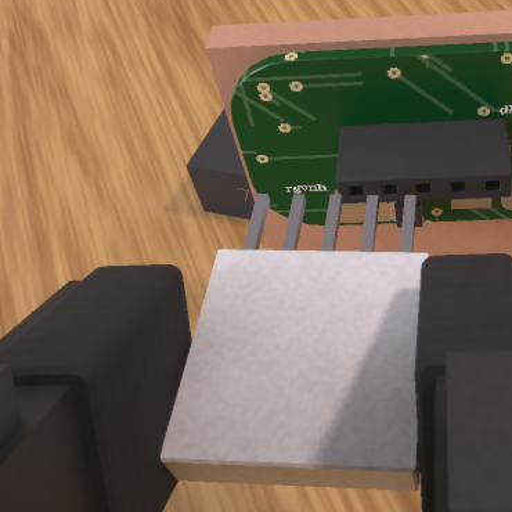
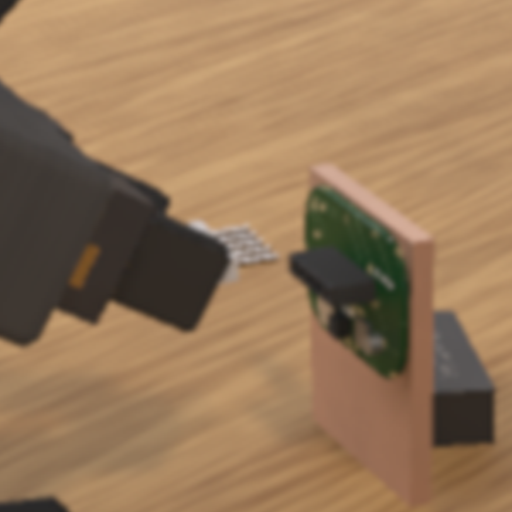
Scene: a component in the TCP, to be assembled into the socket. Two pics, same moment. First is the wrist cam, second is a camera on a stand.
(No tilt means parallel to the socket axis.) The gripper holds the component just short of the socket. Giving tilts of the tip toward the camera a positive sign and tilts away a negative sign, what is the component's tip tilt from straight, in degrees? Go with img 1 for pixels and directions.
+3°
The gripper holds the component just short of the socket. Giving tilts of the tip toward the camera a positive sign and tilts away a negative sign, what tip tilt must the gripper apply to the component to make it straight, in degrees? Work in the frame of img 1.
-3°
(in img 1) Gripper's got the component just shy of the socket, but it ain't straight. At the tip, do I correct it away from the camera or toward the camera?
Away
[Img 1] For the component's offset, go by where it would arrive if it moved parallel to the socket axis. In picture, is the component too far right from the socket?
No
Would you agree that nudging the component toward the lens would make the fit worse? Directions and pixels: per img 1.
Yes
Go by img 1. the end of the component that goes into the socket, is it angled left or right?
right
